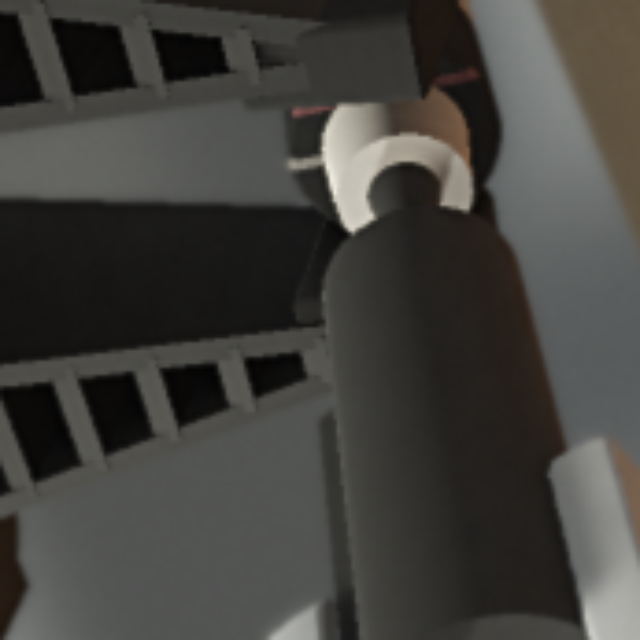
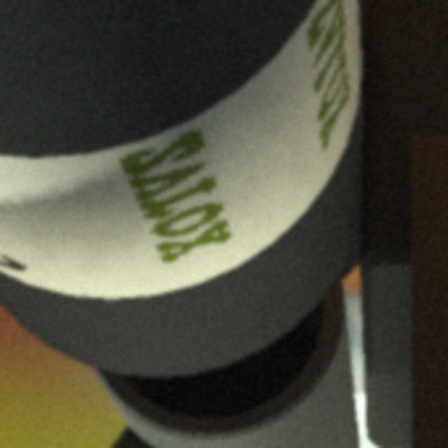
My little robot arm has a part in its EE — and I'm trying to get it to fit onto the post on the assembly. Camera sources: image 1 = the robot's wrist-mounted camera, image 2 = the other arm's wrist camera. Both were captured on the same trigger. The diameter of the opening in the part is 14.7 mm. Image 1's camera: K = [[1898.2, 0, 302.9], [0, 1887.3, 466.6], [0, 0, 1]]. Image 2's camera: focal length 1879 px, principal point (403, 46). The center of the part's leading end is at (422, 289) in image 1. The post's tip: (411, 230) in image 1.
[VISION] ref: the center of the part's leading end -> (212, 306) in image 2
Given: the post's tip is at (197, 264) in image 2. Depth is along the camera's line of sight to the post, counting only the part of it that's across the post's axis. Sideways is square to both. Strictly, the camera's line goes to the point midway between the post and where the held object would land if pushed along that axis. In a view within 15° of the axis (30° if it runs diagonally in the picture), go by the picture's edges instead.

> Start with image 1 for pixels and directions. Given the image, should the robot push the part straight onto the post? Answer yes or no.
Yes. It's lined up and straight, so slide it straight on.
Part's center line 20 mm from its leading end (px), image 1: (448, 429)
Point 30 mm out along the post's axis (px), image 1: (448, 431)
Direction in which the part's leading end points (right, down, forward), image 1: [-0.05, -0.62, 0.78]
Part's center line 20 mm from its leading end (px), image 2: (237, 374)
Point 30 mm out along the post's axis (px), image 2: (237, 375)
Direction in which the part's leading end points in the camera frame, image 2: [0.00, -0.38, -0.92]
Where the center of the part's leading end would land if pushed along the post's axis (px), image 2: (197, 264)
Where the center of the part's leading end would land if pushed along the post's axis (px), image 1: (411, 230)
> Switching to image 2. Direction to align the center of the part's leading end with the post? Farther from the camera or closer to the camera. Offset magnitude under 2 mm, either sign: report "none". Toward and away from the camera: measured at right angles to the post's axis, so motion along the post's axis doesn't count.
none
